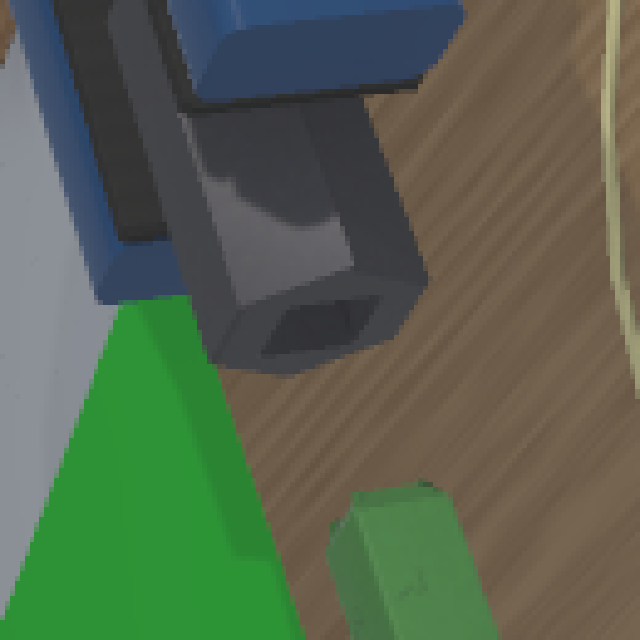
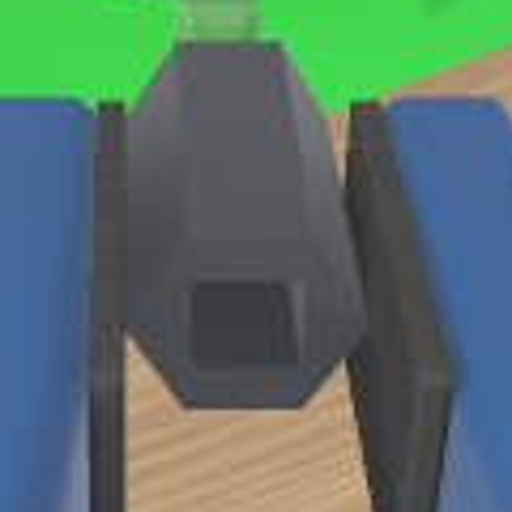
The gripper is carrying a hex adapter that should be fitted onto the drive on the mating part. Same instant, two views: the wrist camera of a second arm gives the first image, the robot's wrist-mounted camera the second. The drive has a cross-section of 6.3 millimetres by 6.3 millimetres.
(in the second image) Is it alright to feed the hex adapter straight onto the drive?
Yes. It's lined up and straight, so slide it straight on.
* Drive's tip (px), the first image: (379, 501)
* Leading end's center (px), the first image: (320, 326)
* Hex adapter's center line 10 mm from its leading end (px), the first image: (270, 175)
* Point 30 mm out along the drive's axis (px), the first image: (226, 44)
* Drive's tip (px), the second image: (217, 48)
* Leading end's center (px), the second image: (225, 116)
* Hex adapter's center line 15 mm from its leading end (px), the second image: (237, 235)
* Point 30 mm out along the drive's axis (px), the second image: (241, 277)
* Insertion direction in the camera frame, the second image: [0.00, -0.50, 0.87]
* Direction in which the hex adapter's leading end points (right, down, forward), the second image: [0.00, -0.50, 0.87]
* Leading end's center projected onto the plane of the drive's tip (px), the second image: (217, 48)
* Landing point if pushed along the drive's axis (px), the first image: (379, 501)
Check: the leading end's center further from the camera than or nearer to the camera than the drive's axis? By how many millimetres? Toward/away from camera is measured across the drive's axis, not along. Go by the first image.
0 mm
